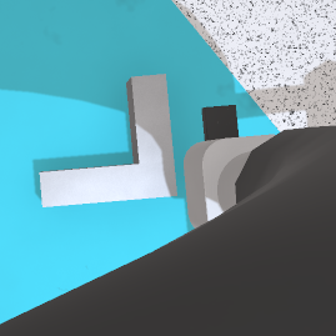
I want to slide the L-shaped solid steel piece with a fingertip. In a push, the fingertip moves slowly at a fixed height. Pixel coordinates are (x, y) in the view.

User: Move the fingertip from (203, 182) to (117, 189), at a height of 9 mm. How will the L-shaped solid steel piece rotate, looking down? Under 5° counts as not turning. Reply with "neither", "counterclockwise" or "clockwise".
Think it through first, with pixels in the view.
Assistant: In the view, it goes mostly left.
The center of mass is at (123, 158).
The push's line passes below the center of mass.
Pushing left, below the center of mass, turns it clockwise.
Answer: clockwise
